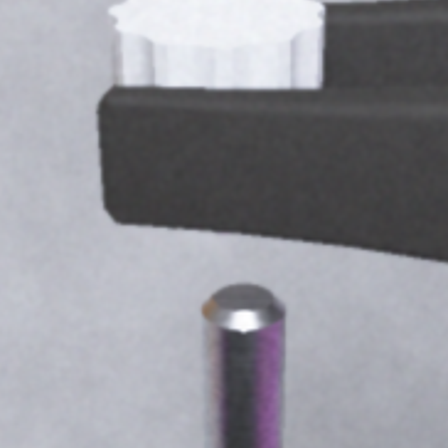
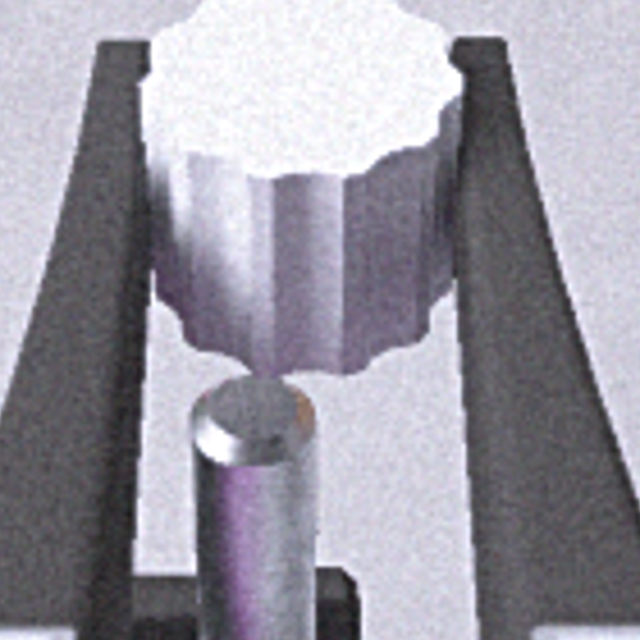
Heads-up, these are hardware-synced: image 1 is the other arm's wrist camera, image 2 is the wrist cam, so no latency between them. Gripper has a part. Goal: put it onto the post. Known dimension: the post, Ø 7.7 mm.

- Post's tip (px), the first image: (243, 297)
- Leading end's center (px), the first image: (219, 189)
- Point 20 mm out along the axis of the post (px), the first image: (243, 71)
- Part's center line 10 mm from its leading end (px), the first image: (218, 74)
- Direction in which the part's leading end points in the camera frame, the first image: [0.00, 0.78, 0.63]
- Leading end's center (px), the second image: (302, 273)
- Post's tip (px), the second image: (252, 406)
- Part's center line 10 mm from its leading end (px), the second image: (301, 142)
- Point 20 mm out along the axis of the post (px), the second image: (246, 153)
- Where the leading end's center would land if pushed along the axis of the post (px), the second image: (302, 377)
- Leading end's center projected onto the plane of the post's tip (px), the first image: (220, 280)
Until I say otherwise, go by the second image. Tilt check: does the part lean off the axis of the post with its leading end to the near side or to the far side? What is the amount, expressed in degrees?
0.0°
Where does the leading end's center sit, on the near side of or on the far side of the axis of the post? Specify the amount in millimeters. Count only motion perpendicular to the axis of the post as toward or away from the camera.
2 mm to the far side
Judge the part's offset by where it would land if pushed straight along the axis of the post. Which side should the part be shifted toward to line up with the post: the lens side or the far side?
the lens side
